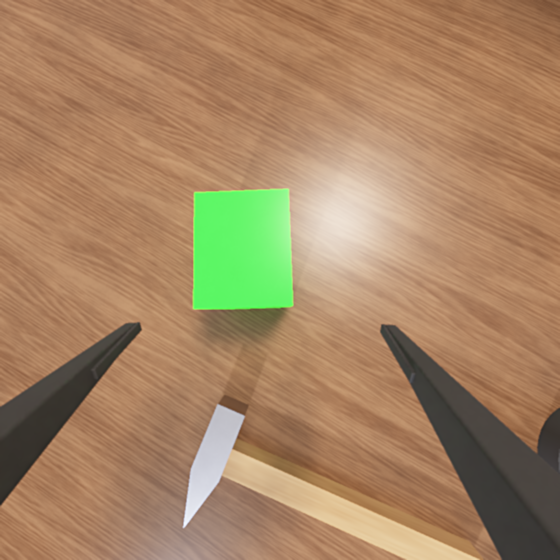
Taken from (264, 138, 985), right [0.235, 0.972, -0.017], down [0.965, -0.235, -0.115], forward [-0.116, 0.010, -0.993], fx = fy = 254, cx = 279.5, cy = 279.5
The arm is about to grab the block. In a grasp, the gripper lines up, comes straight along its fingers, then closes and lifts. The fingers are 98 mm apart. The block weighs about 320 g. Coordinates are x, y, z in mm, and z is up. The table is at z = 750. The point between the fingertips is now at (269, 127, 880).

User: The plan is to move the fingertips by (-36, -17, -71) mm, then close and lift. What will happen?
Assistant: It's held firmly, and lifts cleanly.
